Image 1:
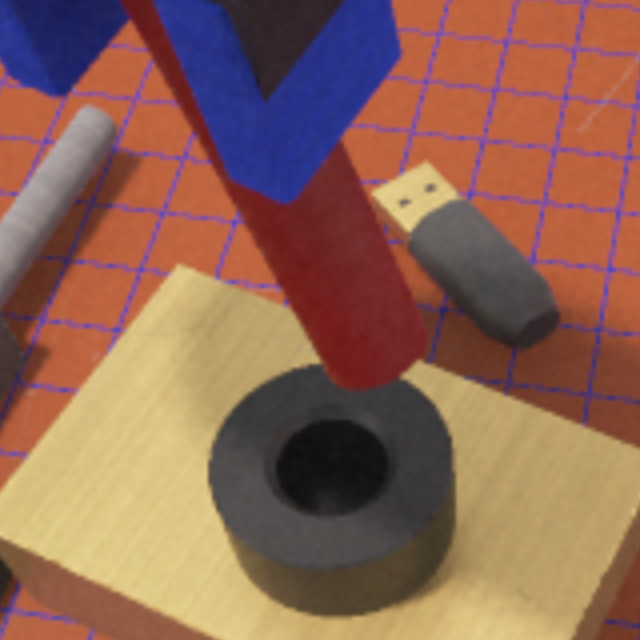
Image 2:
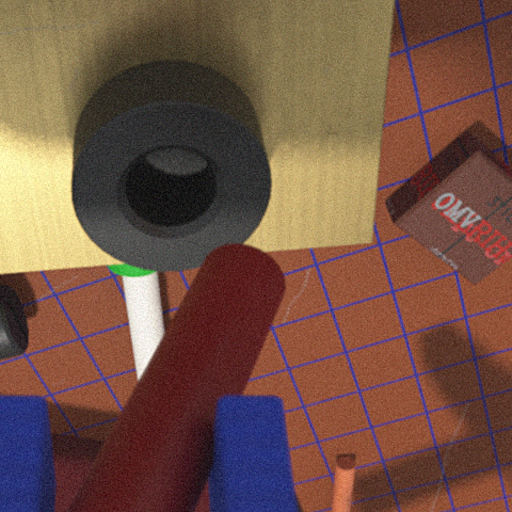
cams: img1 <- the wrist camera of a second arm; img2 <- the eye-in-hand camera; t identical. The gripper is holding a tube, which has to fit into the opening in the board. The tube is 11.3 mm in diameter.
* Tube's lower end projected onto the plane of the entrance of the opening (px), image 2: (225, 181)
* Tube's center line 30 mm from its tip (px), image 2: (166, 439)
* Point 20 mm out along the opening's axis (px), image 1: (307, 355)
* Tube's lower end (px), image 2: (242, 280)
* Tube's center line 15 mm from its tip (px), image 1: (316, 229)

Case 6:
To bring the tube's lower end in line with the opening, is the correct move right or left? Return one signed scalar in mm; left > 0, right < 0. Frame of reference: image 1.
7.2

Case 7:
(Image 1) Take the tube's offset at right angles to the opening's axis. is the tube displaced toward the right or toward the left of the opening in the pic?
toward the right
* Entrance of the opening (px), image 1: (330, 459)

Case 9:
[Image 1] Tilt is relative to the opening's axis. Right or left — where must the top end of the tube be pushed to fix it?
It must be pushed to the right.

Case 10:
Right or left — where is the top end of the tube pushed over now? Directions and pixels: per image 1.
It is pushed over to the left.
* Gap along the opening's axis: 23.7 mm

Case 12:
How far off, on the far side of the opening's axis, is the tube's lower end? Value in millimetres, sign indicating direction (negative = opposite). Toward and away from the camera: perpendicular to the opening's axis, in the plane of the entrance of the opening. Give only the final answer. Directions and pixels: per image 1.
-3.9

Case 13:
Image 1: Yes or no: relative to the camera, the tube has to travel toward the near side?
No
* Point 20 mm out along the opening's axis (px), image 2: (179, 275)

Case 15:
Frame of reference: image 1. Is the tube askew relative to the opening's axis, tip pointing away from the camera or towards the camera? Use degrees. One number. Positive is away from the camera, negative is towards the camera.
-15.9

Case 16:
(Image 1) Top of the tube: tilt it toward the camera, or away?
Toward
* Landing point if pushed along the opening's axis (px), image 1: (394, 476)
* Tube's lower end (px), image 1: (377, 351)
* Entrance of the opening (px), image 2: (171, 193)

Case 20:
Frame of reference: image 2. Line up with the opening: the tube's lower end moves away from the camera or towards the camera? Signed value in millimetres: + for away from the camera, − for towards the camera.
0.7

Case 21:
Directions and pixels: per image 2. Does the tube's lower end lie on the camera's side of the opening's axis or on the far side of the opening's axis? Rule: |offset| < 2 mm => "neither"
neither
